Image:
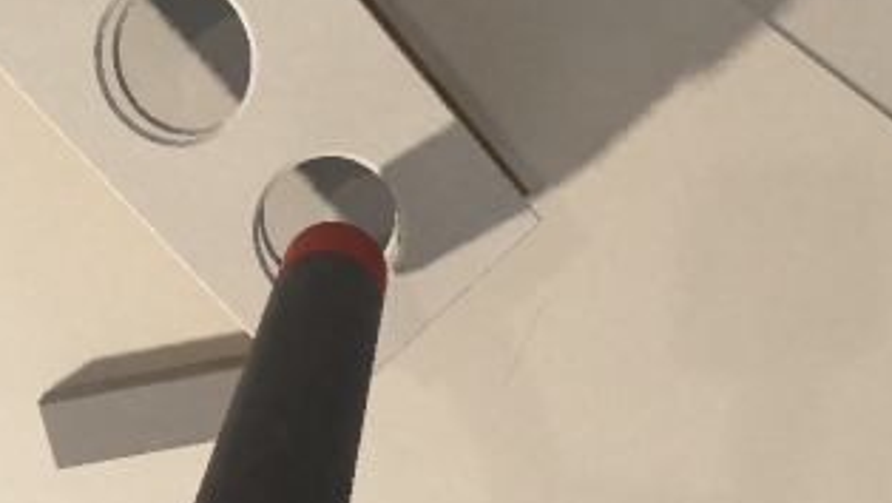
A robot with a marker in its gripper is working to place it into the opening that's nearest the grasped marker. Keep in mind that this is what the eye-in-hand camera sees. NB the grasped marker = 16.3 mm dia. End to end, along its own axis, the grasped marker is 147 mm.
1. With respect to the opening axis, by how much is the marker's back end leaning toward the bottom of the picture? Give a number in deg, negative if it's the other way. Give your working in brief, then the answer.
Leading end at (334, 273)
50 mm back along its center line: (298, 411)
If it were straight, that would be at (337, 348)
The difference has a component of 65.4 px toward the bottom of the picture
At about 8.18 px/mm, that's 65.4 / 8.18 = 8.0 mm
Its back end leans asin(8.0 / 50) = 9° that way, so its leading end points toward the top of the picture
Answer: 9

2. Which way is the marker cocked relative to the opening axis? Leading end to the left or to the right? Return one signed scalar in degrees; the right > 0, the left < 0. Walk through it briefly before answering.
Leading end at (334, 273)
50 mm back along its center line: (298, 411)
If it were straight, that would be at (337, 348)
The difference has a component of 39.7 px to the left
At about 8.24 px/mm, that's 39.7 / 8.24 = 4.8 mm
Its back end leans asin(4.8 / 50) = 6° that way, so its leading end points to the right
Answer: 6

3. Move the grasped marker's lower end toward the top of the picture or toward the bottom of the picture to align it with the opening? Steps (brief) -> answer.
Leading end at (334, 273), opening at (330, 233)
Gap along the axis ≈ 8.1 mm
Pushed straight in, it lands at (334, 263)
Its miss has a component of 30.7 px toward the bottom of the picture
Scale that way ≈ 6.59 px/mm
Offset = 30.7 / 6.59 = 4.7 mm
Answer: Up
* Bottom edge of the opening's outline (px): (329, 306)
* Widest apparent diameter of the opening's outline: 149 px
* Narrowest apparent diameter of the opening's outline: 143 px
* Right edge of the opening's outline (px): (401, 233)
